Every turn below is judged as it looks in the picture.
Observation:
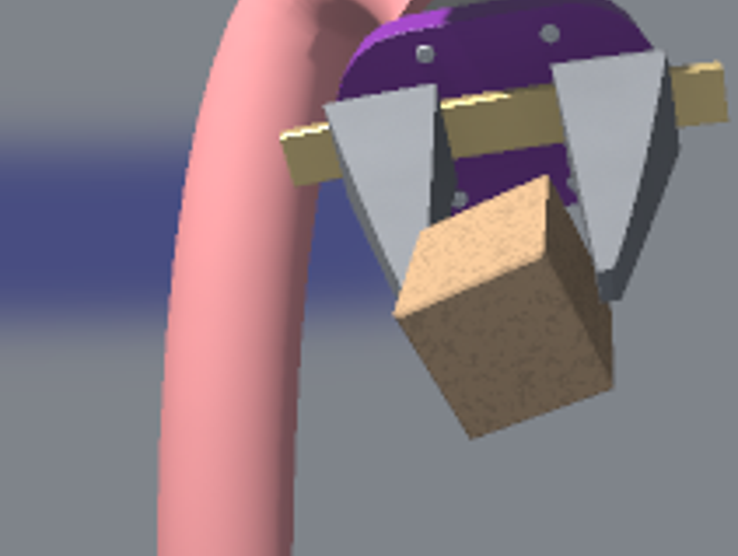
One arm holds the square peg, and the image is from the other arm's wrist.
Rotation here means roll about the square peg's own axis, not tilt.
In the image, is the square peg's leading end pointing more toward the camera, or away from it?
Toward
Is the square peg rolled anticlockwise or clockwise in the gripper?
Anticlockwise
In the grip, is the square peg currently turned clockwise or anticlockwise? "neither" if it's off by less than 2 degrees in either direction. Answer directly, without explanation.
Anticlockwise
